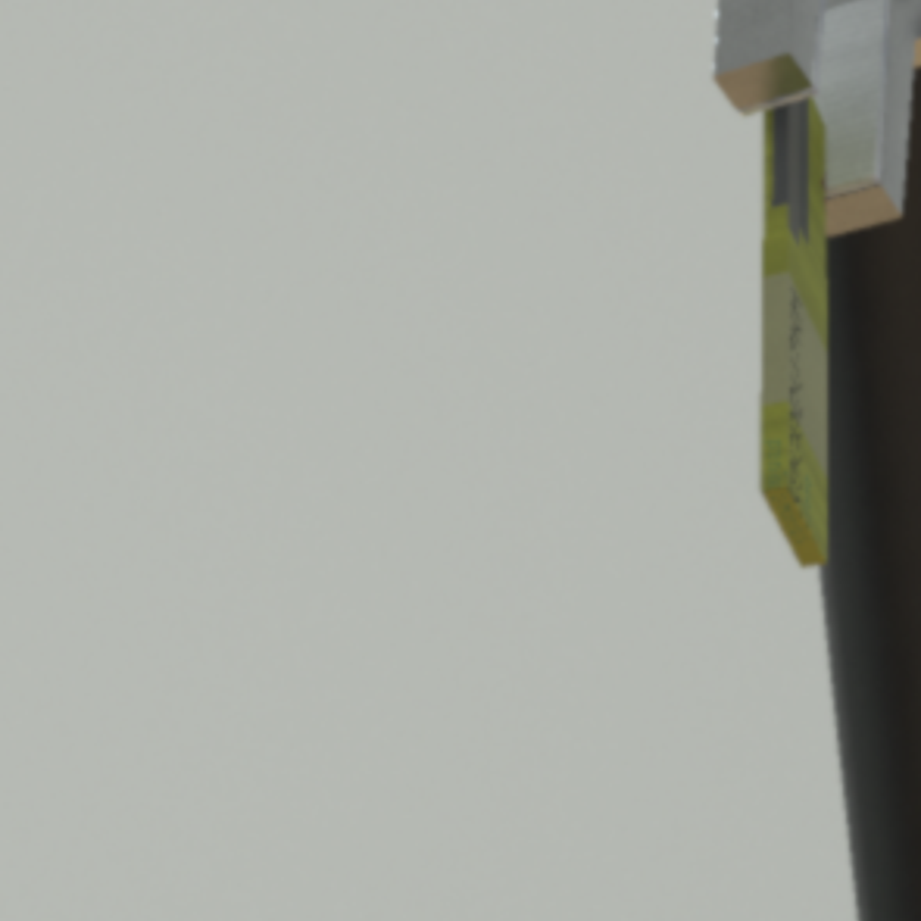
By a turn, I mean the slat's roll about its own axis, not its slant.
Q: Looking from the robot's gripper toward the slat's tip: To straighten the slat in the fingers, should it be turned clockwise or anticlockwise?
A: clockwise

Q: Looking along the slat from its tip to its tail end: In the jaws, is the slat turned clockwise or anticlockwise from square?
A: clockwise
